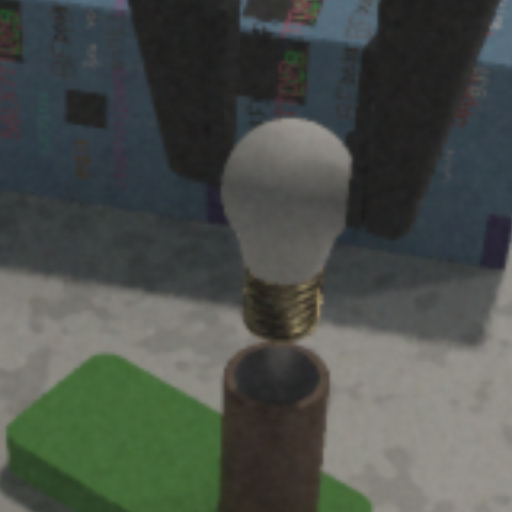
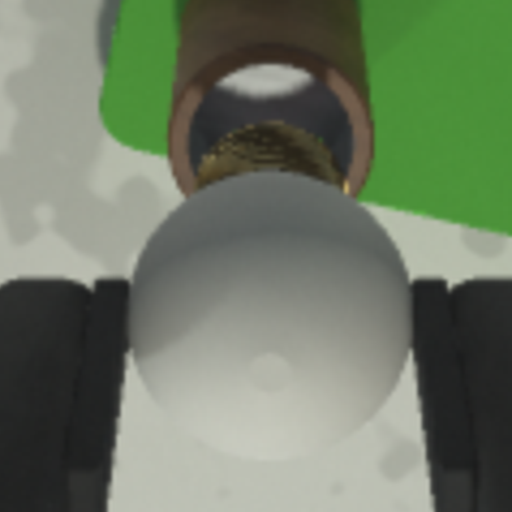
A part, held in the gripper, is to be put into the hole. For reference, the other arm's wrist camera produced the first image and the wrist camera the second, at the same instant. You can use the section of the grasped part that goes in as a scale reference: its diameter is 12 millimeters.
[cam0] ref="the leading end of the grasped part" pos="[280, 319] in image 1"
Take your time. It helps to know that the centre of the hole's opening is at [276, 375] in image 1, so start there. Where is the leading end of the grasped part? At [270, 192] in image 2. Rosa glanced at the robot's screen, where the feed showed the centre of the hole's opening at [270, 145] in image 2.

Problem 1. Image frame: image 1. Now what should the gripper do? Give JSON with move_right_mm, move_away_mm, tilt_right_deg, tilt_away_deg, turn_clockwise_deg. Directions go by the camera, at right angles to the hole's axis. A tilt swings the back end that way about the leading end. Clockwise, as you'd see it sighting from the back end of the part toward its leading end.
{"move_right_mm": 0.0, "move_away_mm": 0.1, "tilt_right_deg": 0, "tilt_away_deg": 0, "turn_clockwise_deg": 0}
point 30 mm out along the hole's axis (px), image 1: [286, 222]
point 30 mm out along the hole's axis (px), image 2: [270, 282]
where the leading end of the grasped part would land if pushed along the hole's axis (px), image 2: [270, 144]
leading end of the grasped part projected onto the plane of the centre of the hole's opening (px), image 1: [276, 376]
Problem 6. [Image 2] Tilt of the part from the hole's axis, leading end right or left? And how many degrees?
0.0°
